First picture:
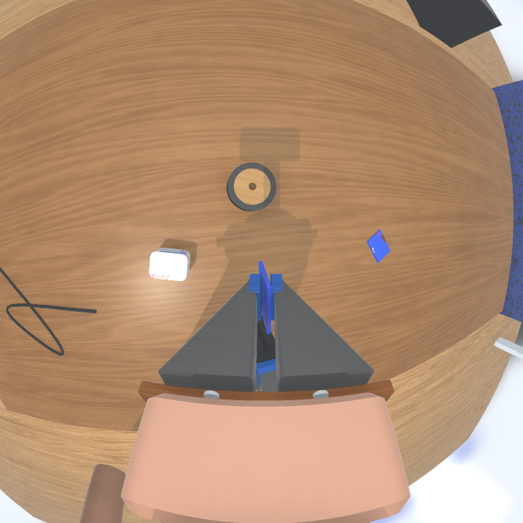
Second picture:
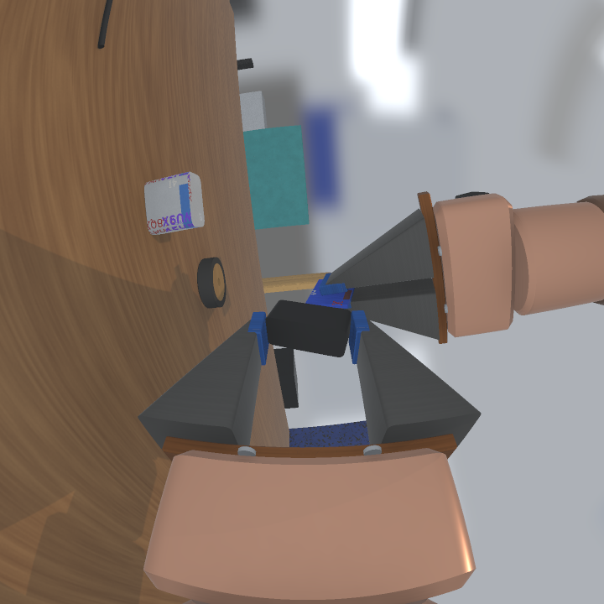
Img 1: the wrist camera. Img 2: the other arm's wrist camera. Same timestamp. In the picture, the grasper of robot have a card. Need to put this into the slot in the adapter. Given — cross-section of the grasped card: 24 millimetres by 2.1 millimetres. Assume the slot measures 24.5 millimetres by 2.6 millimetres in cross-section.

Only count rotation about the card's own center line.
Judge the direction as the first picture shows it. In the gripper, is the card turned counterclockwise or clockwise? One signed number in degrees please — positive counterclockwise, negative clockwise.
11

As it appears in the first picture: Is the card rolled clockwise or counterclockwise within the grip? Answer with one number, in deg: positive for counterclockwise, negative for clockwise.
11
